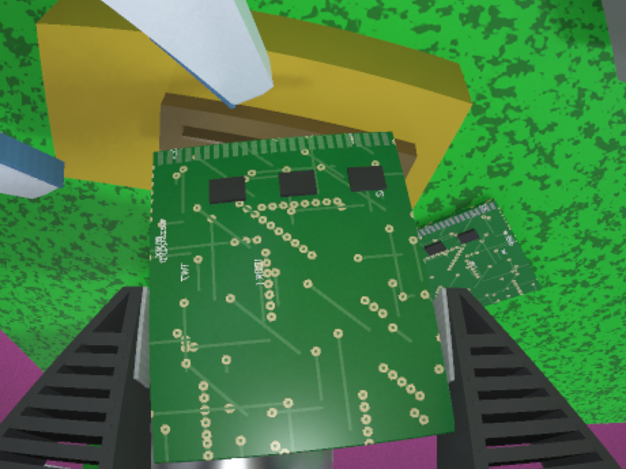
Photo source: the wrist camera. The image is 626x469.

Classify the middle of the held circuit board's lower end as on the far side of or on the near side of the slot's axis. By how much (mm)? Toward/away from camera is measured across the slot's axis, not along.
15 mm to the near side

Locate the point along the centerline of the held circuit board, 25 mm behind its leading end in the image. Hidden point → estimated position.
[284, 242]

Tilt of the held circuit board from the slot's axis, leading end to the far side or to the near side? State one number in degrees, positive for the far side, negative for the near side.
-11

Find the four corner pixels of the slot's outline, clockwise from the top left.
[182, 126], [387, 167], [383, 176], [182, 136]

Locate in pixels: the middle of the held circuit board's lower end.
[273, 140]

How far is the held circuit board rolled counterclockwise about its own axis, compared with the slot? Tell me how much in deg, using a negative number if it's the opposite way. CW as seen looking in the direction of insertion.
+12

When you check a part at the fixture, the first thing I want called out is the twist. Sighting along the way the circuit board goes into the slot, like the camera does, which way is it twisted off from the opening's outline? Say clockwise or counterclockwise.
counterclockwise

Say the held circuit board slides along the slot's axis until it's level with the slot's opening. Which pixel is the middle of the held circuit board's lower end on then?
[279, 101]

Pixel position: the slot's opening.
[285, 150]

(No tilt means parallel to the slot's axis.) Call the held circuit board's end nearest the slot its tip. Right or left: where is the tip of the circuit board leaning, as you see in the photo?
left

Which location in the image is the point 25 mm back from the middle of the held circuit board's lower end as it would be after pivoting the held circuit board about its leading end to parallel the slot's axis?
[260, 227]
